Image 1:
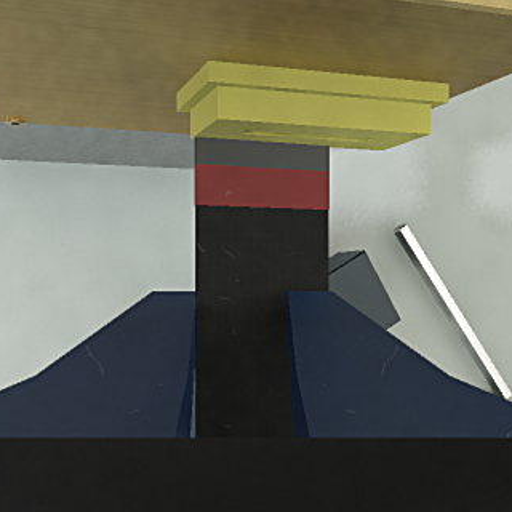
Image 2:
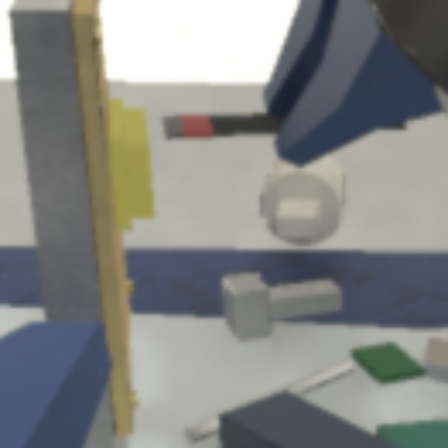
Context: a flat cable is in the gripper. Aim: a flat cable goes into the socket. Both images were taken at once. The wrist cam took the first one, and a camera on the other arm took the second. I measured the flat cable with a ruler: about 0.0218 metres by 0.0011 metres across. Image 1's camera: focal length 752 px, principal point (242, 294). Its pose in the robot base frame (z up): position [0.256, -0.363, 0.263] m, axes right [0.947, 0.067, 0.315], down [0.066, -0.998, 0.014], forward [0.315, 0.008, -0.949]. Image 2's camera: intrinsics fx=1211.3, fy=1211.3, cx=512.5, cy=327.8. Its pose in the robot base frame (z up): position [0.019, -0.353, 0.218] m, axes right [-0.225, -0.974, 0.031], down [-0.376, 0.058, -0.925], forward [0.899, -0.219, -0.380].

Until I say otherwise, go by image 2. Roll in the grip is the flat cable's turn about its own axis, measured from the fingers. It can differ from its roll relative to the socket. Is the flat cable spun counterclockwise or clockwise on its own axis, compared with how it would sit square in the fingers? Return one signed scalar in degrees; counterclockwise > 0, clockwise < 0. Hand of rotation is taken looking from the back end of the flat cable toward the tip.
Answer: -20

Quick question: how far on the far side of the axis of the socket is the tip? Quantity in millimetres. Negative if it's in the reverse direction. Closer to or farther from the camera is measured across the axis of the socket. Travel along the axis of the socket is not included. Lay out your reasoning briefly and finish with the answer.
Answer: Image 2: tip at (163, 127), socket at (149, 160)
Image 1: tip at (264, 142), socket at (309, 136)
Let g be the gap along the axis, d the offset away from image 2's camera, and s the offset downward in image 2
s ≈ -7.2 mm
In image 2 it looks 3.6 mm out along the axis: 1.0 g - 0.01 d = 3.6
In image 1 it looks -6.8 mm across the axis (right is positive): 0.8 d - 0.6 s = -6.8
Solving: g = 3.5 mm, d = -13.9 mm
=> -13.9

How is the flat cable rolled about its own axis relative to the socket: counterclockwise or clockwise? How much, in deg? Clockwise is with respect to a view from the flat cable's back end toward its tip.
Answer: clockwise, 2°
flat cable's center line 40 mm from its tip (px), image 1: (264, 403)
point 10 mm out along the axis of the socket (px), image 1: (308, 195)
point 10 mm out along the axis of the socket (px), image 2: (194, 158)
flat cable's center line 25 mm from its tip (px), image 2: (278, 123)
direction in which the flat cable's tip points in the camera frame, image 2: [-0.96, 0.08, -0.28]
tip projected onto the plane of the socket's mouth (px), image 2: (147, 127)
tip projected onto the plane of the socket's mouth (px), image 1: (264, 119)
